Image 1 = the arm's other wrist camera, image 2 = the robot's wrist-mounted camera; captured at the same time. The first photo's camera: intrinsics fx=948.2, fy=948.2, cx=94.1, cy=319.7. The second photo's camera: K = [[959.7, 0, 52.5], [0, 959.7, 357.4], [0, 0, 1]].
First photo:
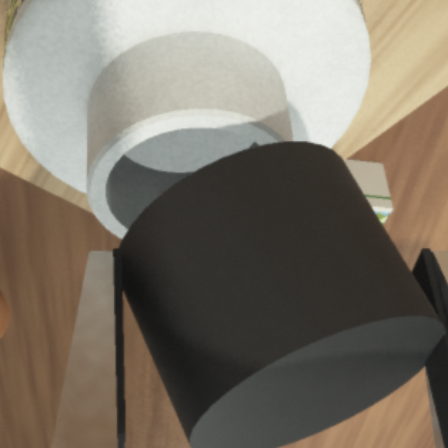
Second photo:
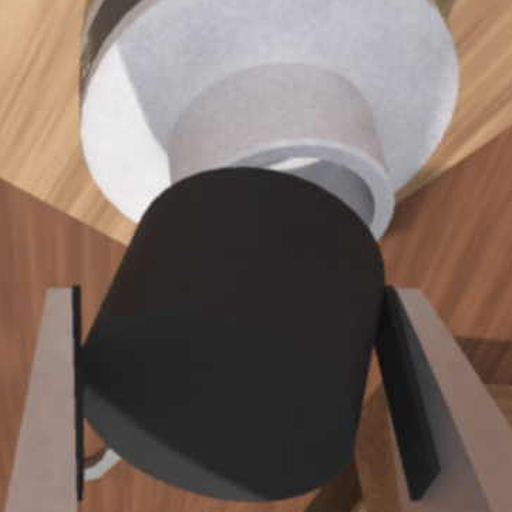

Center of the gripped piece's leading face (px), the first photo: (230, 226)
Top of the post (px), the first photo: (192, 190)
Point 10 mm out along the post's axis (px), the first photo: (196, 246)
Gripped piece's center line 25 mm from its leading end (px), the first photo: (313, 386)
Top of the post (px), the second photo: (283, 223)
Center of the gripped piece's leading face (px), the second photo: (254, 269)
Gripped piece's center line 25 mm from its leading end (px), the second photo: (210, 407)
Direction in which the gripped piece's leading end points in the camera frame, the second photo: [0.34, -0.71, 0.62]
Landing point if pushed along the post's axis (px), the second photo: (248, 229)
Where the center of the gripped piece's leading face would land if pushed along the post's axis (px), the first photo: (226, 185)

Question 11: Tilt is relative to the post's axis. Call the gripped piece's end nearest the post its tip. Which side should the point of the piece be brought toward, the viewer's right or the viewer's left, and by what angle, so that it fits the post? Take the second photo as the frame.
The viewer's left, 17.2°

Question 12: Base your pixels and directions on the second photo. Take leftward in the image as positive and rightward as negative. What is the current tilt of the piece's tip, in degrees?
-17.2°

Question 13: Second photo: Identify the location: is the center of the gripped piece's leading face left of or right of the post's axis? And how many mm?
Left, 4.8 mm

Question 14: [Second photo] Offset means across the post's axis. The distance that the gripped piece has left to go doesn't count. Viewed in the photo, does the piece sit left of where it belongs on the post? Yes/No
Yes

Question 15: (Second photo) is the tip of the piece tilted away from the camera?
yes

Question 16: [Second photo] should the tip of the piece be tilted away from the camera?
no
